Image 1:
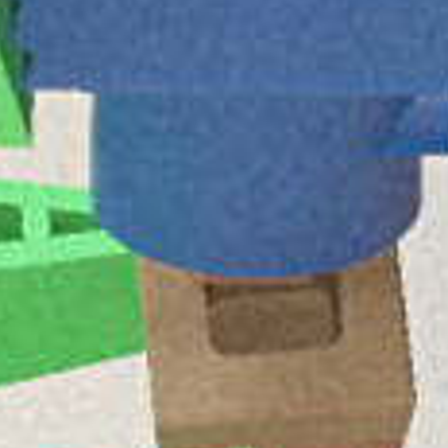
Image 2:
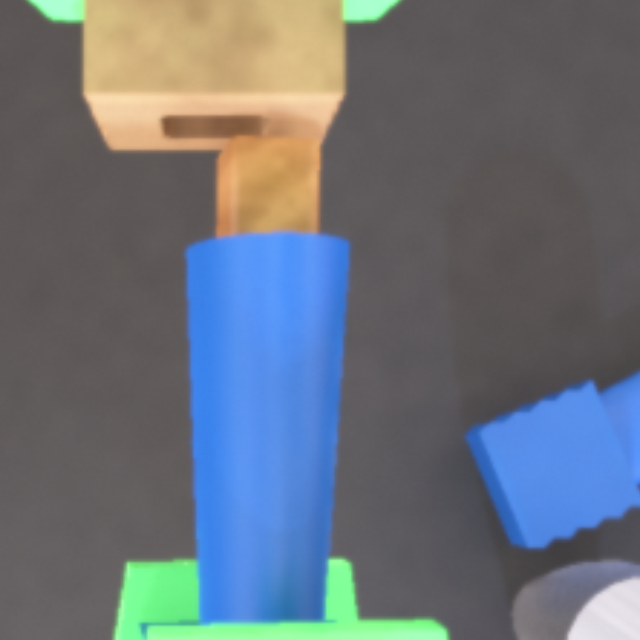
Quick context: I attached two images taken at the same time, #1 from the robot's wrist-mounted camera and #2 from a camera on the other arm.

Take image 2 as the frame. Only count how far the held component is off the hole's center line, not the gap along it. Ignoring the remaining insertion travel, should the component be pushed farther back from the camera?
Yes.
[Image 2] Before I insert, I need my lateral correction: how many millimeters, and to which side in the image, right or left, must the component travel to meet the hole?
4 mm, left
